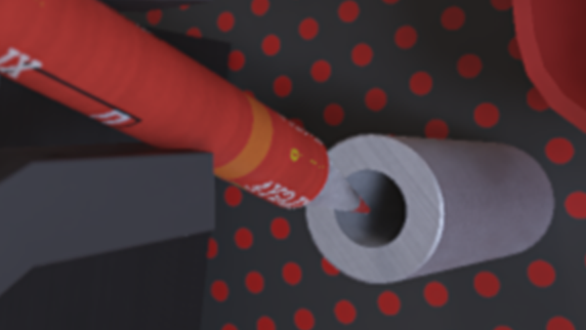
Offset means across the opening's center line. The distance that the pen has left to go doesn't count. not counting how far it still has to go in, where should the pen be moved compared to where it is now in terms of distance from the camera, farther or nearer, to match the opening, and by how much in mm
farther, 1.1 mm
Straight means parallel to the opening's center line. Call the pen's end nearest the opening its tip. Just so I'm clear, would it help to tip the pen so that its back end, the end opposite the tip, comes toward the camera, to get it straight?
No
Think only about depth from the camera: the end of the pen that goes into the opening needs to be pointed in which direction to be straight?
Toward the camera
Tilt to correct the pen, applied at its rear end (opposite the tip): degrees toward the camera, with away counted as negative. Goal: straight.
-4°
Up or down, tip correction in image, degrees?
Up 14°
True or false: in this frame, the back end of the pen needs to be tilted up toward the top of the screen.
False
